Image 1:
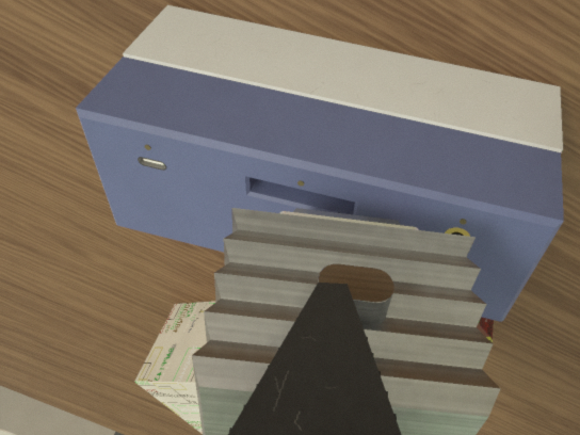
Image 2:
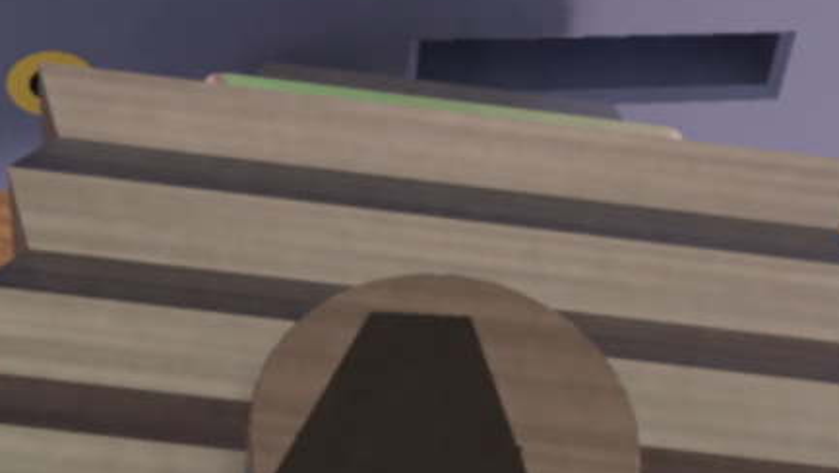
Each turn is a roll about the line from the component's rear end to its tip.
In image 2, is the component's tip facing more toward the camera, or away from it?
away
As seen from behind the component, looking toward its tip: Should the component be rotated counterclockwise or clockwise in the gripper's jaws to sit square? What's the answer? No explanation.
counterclockwise
